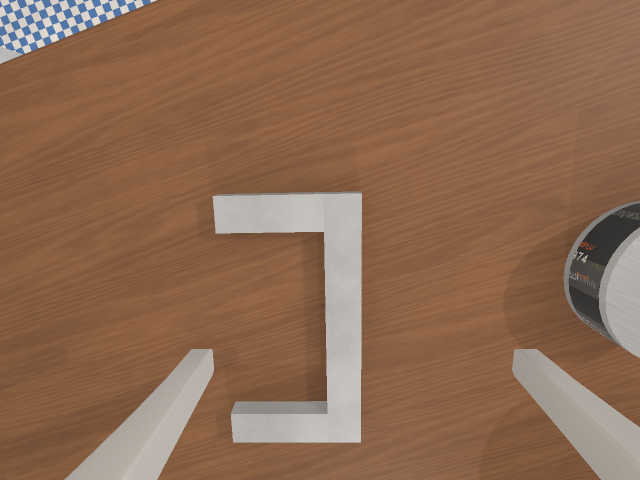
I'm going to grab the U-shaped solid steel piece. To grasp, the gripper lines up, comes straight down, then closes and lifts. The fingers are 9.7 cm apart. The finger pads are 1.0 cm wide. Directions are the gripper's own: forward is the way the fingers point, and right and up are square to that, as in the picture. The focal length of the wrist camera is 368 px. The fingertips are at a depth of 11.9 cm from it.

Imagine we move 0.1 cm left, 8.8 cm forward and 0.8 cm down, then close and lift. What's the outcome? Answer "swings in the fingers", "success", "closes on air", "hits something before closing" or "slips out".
closes on air

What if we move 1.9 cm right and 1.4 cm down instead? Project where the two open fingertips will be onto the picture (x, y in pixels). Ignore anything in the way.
(273, 398) and (568, 400)

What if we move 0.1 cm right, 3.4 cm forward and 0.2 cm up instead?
(240, 312) and (475, 311)

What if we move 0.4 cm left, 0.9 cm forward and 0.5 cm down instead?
(209, 358) and (486, 359)

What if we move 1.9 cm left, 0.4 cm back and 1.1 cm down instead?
(153, 395) and (454, 397)
